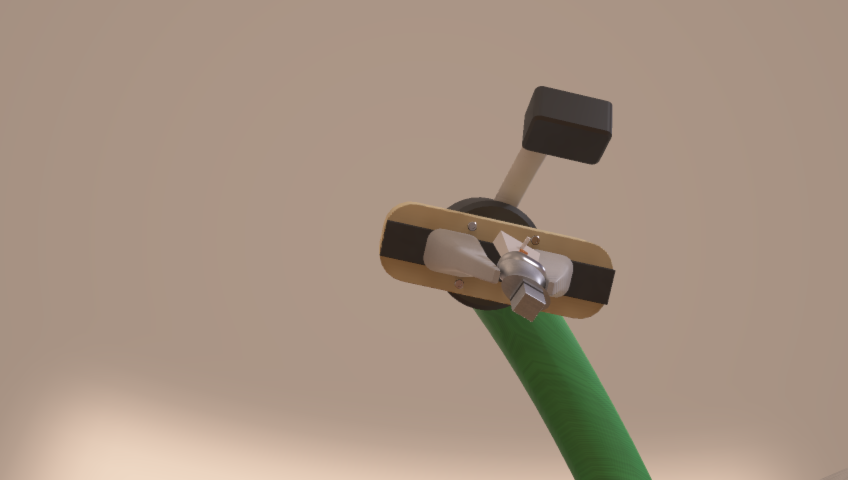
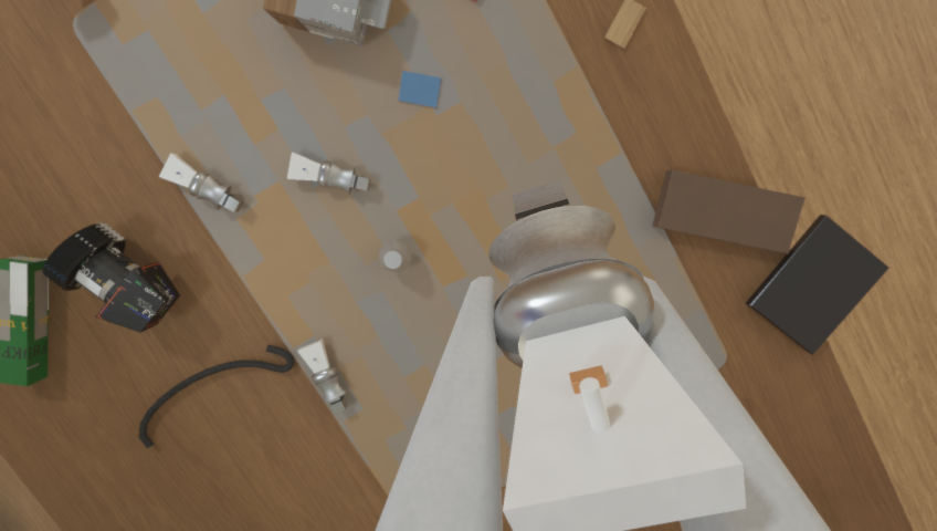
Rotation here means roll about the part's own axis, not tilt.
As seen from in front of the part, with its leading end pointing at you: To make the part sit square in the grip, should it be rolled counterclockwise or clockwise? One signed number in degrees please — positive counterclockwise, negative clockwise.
19
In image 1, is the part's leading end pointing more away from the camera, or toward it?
Toward
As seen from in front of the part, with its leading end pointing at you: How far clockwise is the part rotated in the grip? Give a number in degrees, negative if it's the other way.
19
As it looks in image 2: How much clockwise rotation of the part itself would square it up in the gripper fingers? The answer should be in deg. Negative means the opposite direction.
19
